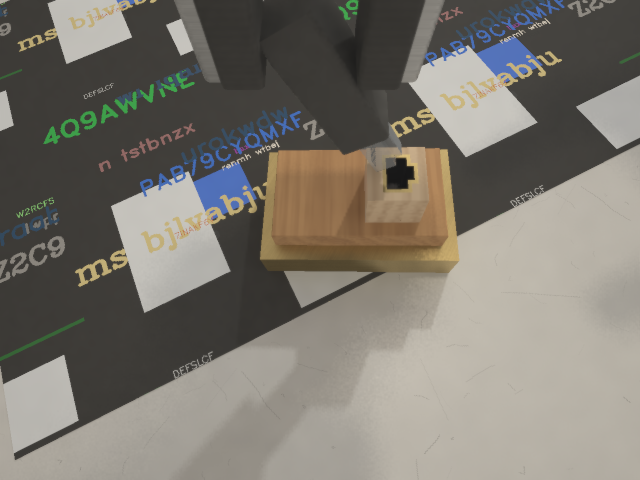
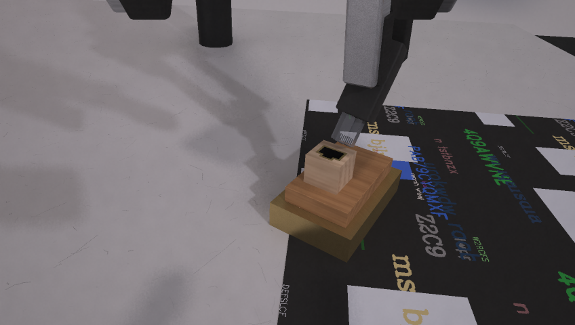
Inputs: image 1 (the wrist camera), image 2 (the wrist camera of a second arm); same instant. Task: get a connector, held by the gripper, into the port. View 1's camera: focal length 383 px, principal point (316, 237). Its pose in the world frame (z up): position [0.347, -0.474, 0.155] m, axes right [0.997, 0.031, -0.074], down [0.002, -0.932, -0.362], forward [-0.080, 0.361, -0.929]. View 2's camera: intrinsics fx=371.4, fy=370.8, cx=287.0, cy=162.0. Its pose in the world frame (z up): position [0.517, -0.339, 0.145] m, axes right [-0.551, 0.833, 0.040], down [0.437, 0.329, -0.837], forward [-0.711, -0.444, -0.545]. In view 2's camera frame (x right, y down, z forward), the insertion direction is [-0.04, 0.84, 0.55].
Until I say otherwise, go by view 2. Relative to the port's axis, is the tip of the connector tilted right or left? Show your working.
Tip at (342, 142)
20 mm back along its center line: (358, 107)
If it were straight, that would be at (346, 107)
The difference has a component of 12.0 px right
At about 2.02 px/mm, that's 12.0 / 2.02 = 5.9 mm
Its upper end leans asin(5.9 / 20) = 17° that way, so its tip points left
=> left

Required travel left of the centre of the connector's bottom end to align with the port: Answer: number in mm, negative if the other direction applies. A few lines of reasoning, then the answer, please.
Tip at (342, 142), port at (331, 152)
Gap along the axis ≈ 5.5 mm
Pushed straight in, it lands at (340, 151)
Its miss has a component of 9.2 px right
Scale that way ≈ 1.91 px/mm
Offset = 9.2 / 1.91 = 4.8 mm
=> 4.8

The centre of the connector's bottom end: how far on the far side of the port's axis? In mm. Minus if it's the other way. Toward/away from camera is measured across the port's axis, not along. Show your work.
View 2: tip at (342, 142), port at (331, 152)
View 1: tip at (385, 155), port at (396, 173)
Let g be the gap along the axis, d the offset away from view 2's camera, and s the offset to the right in view 2
s ≈ 4.8 mm
In view 2 it looks 5.9 mm out along the axis: 0.86 g + 0.52 d - 0.01 s = 5.9
In view 1 it looks 4.9 mm out along the axis: 0.52 g - 0.51 d + 0.68 s = 4.9
Solving: g = 5.5 mm, d = 2.4 mm
=> 2.4

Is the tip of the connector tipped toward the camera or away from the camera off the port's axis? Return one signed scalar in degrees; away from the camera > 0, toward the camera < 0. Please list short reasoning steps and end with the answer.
If it were straight, the connector would be seen about 61° from end-on
It's seen about 85° from end-on
Its upper end leans 85 - 61 = 24° away from the camera, so its tip points toward the camera
=> -24

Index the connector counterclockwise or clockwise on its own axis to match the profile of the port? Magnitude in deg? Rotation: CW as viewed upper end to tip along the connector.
clockwise, 2 degrees
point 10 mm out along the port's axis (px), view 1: (400, 156)
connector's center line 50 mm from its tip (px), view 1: (297, 23)
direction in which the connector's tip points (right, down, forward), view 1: [0.53, 0.43, 0.73]
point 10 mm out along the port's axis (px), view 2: (333, 136)
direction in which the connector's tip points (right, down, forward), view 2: [-0.39, 0.90, 0.20]
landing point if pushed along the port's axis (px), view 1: (383, 164)

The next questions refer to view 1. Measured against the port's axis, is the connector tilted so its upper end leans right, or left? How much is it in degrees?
left, 29 degrees

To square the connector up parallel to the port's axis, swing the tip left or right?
left
